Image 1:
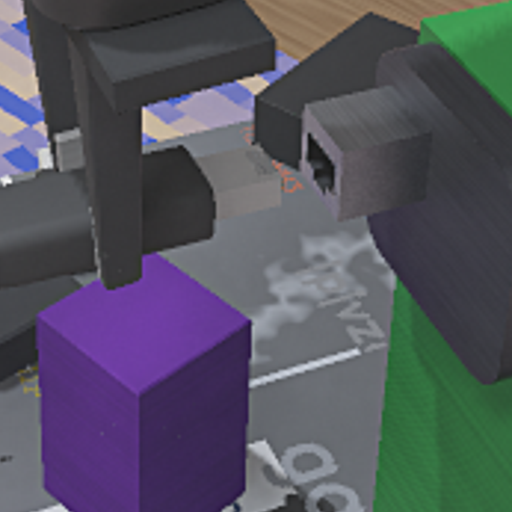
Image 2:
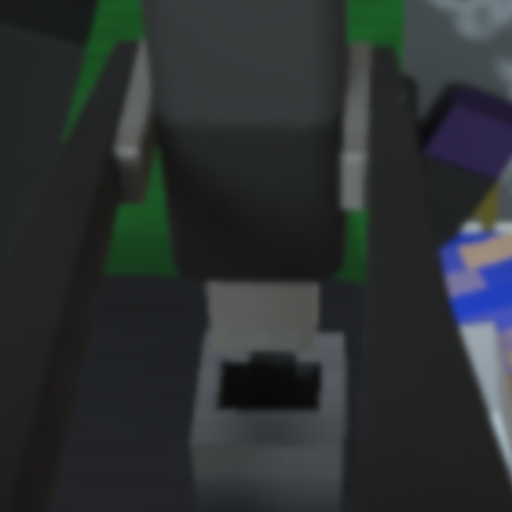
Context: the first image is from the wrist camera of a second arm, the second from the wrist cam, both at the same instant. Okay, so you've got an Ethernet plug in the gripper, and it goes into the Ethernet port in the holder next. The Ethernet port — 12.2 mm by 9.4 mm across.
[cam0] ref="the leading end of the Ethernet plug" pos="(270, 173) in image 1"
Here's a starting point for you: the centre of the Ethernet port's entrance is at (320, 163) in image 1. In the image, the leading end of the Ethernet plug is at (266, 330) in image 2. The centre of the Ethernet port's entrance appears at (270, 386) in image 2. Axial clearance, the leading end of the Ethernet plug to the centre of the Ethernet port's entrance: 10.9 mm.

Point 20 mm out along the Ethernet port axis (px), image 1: (226, 185)
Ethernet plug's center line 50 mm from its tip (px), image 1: (19, 233)
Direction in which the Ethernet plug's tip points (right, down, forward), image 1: [0.91, -0.16, 0.38]
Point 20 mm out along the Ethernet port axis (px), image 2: (263, 275)
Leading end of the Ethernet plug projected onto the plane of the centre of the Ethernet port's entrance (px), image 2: (270, 388)
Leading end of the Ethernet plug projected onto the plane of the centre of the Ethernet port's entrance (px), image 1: (320, 161)
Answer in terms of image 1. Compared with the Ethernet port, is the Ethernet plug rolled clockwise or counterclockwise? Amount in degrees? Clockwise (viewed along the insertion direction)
0°
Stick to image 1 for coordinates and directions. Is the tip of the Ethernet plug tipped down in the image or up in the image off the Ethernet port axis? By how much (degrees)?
0°
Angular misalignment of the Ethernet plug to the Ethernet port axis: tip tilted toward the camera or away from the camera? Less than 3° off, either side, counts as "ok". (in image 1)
ok
